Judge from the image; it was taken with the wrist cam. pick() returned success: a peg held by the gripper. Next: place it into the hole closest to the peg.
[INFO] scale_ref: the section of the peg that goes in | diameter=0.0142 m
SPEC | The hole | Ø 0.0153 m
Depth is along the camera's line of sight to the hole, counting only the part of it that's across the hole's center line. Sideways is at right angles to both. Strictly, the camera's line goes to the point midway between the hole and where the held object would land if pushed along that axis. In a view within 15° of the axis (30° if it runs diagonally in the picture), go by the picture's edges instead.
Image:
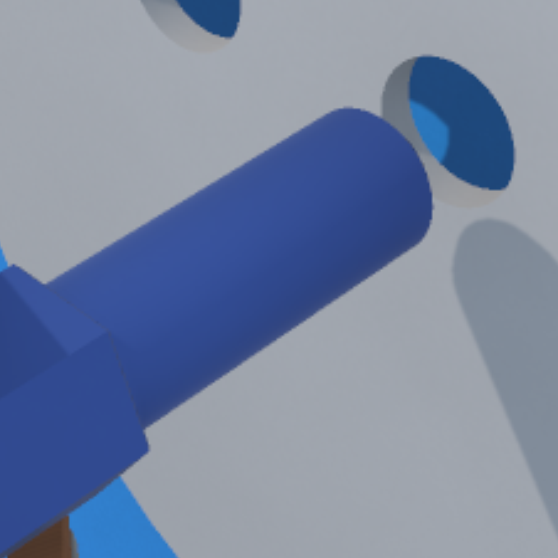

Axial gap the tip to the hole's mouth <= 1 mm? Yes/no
no
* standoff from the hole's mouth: 9.6 mm
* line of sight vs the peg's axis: 49°
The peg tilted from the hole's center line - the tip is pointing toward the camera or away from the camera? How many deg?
0°
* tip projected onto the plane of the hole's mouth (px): [445, 131]
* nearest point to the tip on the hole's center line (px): [379, 175]
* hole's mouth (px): [446, 132]
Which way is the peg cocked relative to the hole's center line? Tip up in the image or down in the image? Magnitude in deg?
0°
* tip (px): [378, 174]
